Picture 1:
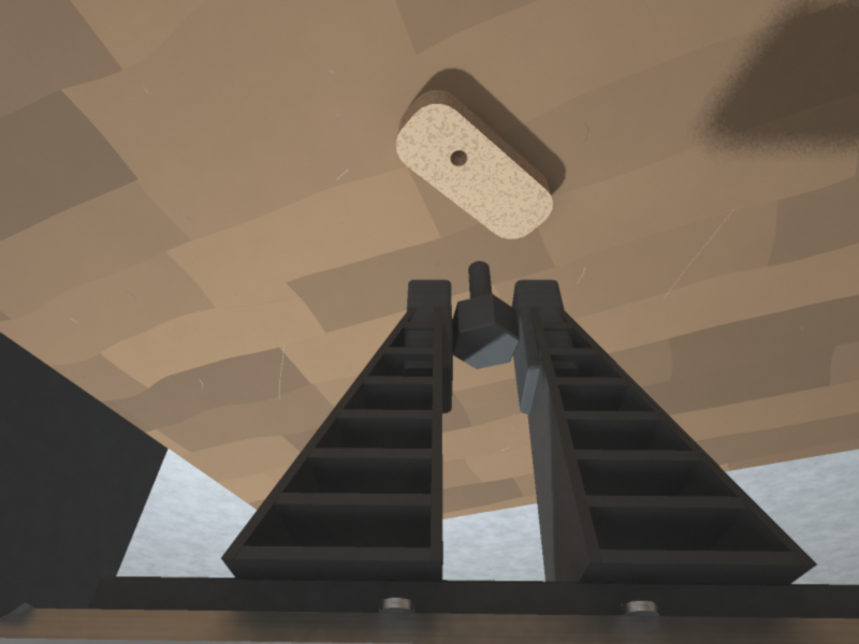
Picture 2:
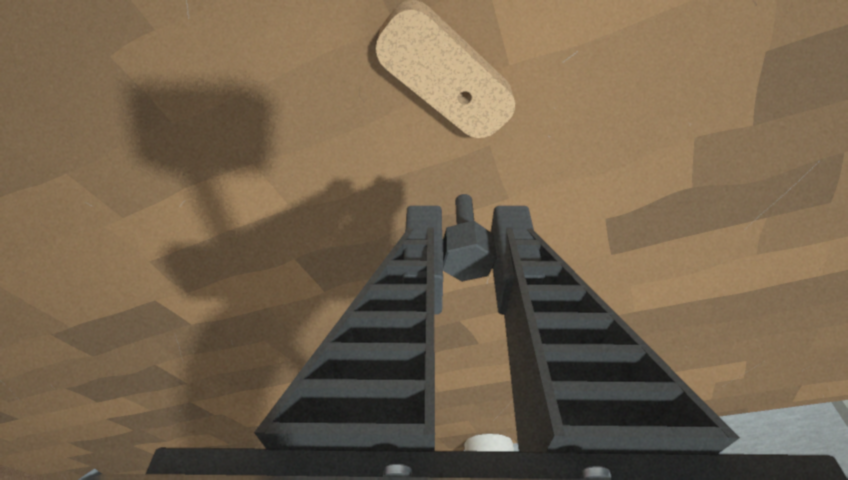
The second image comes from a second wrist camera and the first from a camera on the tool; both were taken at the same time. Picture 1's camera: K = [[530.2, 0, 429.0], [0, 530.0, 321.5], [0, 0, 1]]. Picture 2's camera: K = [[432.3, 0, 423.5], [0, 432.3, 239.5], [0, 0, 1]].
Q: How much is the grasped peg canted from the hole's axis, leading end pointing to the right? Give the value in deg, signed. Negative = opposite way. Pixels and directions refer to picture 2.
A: 0.0

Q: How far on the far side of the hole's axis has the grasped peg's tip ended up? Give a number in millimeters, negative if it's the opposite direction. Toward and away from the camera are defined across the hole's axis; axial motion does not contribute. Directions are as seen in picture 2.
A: 2.3

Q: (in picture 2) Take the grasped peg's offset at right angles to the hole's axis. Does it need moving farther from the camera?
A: No.
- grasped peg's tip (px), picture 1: x=478, y=269
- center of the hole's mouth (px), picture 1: x=459, y=158
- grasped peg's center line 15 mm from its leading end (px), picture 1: x=481, y=306
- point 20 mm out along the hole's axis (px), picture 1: x=460, y=187
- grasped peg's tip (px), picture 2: x=463, y=200
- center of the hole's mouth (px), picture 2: x=464, y=98
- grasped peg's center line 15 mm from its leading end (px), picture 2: x=466, y=230
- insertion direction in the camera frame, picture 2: [0.01, -0.71, 0.70]
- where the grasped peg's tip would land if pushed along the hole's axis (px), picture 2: x=456, y=104
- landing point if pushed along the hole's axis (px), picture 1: x=469, y=151
